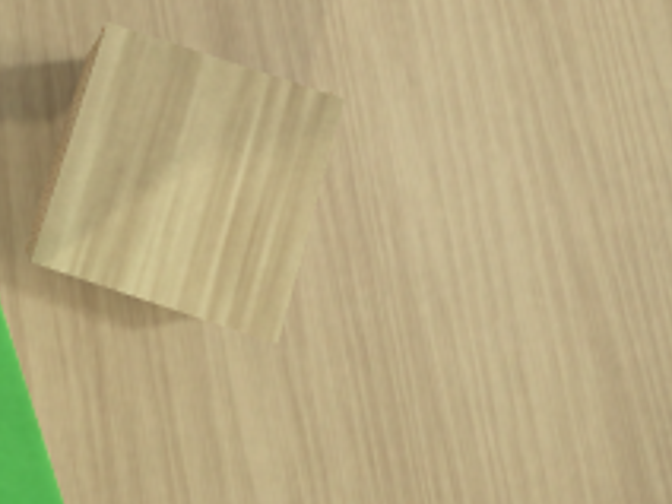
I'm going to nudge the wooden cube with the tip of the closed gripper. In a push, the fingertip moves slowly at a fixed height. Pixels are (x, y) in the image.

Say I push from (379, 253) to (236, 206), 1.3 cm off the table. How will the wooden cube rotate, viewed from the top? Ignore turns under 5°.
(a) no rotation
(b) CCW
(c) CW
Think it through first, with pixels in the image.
In the image, it goes mostly left.
The center of mass is at (168, 181). Projected to the push's height, it's at (162, 182).
The push's line passes through the center of mass.
Pushing left, through the center of mass, slides it with almost no turn.
Answer: a
